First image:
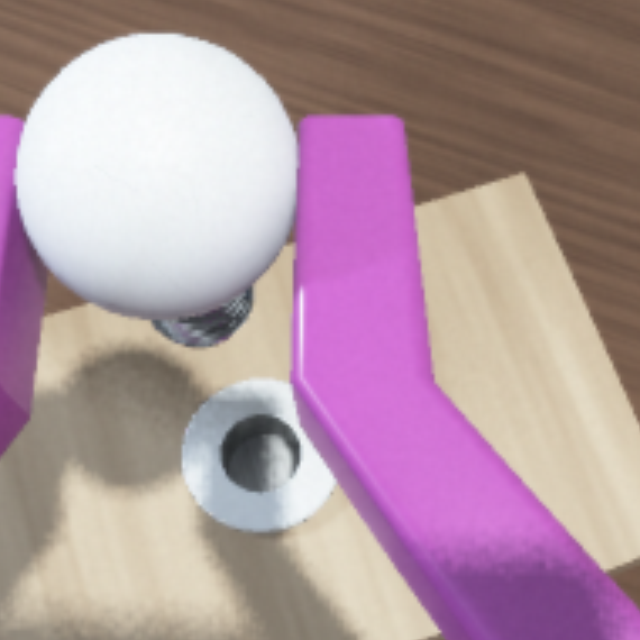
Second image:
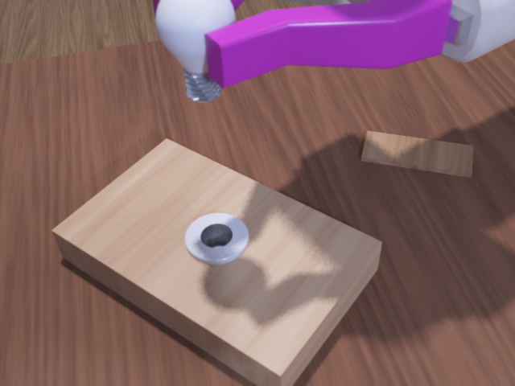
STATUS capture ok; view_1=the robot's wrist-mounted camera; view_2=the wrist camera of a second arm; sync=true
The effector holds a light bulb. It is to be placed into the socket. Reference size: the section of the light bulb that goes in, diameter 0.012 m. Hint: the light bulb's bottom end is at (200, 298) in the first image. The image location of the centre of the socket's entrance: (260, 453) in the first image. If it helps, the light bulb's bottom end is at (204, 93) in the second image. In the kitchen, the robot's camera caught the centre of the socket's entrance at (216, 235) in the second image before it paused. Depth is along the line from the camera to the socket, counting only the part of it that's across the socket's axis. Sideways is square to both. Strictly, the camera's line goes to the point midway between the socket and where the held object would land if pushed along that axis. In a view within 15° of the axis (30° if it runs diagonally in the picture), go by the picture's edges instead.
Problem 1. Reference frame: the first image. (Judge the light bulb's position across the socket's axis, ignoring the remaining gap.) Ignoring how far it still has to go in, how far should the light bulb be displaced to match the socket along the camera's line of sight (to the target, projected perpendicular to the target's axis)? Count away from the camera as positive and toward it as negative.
+1.8 mm
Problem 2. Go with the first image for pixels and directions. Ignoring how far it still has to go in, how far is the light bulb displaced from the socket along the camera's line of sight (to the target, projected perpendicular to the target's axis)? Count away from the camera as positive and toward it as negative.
-1.8 mm
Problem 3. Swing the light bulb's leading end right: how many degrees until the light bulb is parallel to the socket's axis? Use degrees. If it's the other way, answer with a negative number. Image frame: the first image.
0
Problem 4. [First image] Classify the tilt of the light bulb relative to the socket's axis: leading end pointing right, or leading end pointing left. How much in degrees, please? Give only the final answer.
0°
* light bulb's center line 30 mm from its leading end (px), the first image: (151, 156)
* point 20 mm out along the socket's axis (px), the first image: (248, 419)
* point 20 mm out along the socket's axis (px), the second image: (212, 201)
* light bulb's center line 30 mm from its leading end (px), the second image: (194, 11)
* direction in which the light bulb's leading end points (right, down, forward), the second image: [0.03, 0.71, 0.71]
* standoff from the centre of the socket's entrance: 71.1 mm
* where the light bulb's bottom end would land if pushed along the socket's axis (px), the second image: (220, 233)
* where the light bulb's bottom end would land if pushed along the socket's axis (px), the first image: (260, 464)
